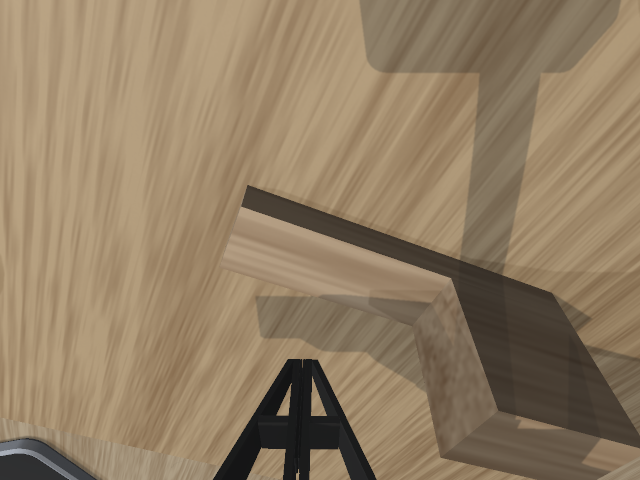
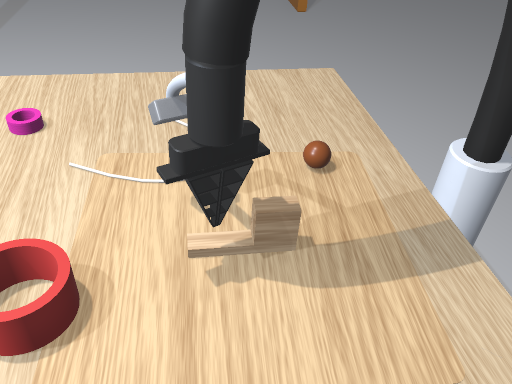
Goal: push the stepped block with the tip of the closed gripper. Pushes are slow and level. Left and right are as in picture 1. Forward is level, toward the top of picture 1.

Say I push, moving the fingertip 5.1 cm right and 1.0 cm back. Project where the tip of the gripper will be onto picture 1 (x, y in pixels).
[478, 390]

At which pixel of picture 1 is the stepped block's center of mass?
[463, 336]

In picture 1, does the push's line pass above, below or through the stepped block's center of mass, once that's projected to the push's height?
Through it

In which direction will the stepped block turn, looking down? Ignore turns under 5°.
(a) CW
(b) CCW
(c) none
c

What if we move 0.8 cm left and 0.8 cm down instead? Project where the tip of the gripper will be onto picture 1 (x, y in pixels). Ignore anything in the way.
[275, 342]

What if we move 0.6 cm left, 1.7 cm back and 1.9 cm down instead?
[289, 348]

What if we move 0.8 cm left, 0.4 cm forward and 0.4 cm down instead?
[276, 345]
